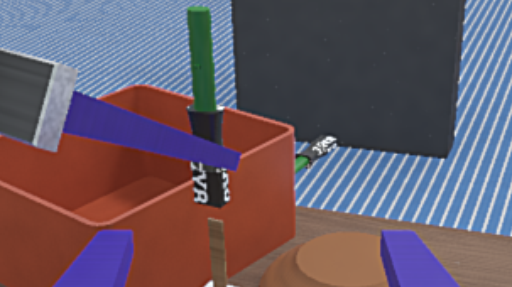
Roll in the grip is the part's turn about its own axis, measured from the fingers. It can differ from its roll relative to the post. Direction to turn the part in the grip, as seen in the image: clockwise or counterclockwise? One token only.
clockwise
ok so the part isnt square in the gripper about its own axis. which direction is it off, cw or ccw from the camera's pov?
ccw
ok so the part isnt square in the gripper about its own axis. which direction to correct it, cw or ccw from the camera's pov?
cw
